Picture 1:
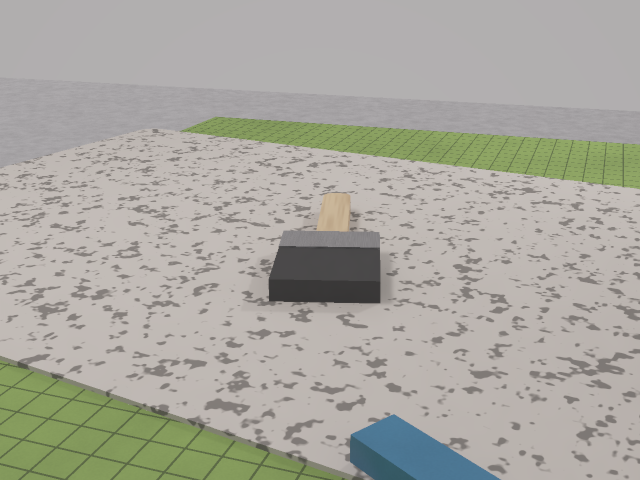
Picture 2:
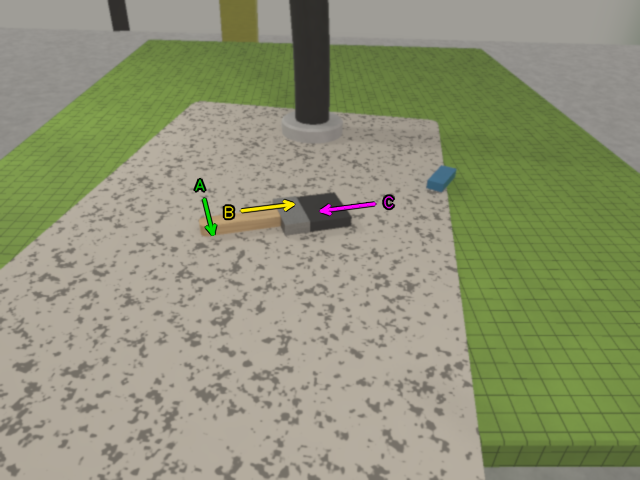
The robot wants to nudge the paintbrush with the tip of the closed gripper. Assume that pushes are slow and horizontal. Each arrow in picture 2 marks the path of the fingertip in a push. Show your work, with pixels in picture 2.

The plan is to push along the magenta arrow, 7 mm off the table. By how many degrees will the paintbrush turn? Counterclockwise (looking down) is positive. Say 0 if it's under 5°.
Center of mass: (288, 215)
Path: (374, 203) to (321, 210)
The line of the push goes through the center of mass.
That leaves almost no lever to turn it.
Answer: 0
